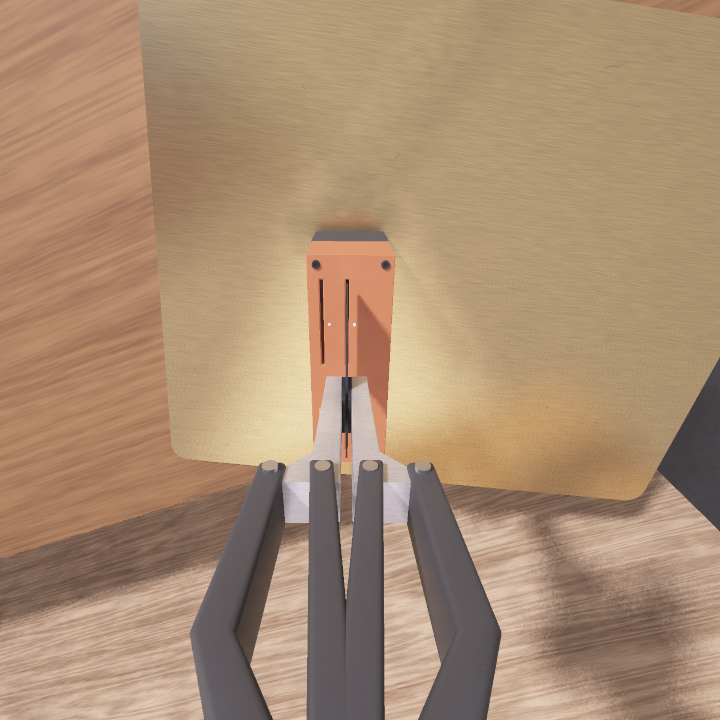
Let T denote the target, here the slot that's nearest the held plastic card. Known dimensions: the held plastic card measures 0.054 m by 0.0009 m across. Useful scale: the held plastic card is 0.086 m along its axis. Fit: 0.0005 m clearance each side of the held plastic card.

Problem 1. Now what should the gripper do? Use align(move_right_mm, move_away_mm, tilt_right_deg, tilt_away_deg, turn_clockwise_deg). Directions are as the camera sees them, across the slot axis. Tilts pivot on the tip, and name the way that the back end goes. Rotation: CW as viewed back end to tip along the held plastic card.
align(0.0, 0.4, 0, 0, 0)
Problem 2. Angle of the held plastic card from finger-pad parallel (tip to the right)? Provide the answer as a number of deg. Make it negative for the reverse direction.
0
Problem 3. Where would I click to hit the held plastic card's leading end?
(347, 328)
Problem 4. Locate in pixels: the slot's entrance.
(347, 324)
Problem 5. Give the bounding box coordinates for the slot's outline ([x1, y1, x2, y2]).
[345, 280, 348, 364]
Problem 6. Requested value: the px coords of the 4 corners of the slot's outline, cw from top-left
(345, 280), (348, 280), (348, 364), (345, 364)
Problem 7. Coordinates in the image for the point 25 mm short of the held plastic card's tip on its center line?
(347, 344)
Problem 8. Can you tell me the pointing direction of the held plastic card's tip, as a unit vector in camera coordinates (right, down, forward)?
[0.00, -0.42, 0.91]
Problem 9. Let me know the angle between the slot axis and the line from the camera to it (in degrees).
20
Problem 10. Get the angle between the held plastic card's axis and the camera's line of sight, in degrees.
21
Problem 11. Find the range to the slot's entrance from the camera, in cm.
24.9 cm
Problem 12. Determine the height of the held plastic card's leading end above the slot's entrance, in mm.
7.2
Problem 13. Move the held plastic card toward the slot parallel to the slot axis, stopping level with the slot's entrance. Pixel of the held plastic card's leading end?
(347, 323)
